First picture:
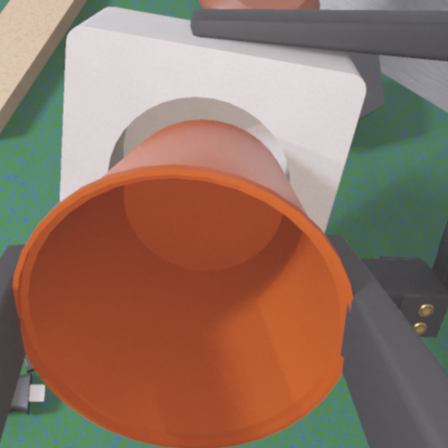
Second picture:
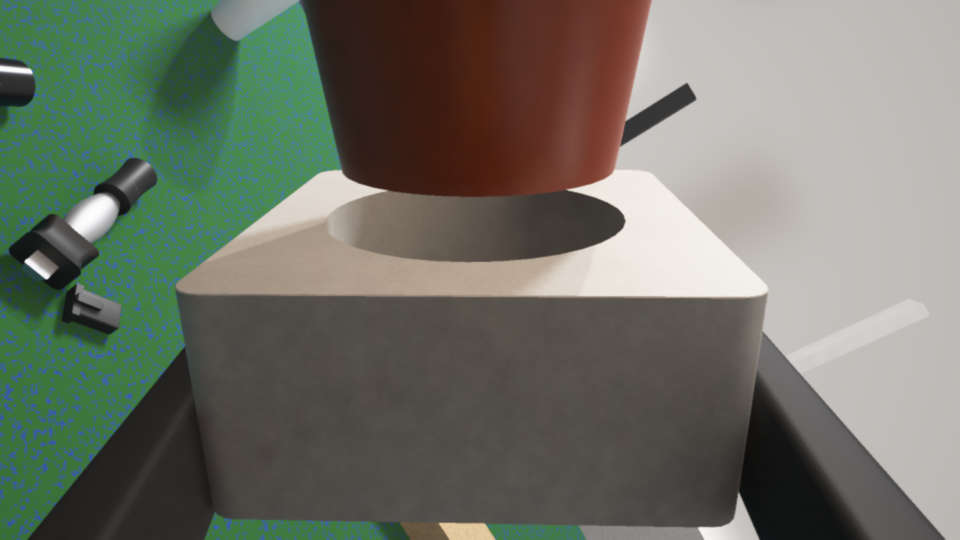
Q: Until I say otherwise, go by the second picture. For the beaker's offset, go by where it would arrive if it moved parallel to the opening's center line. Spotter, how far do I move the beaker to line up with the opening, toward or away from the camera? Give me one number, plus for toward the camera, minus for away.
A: -2 mm
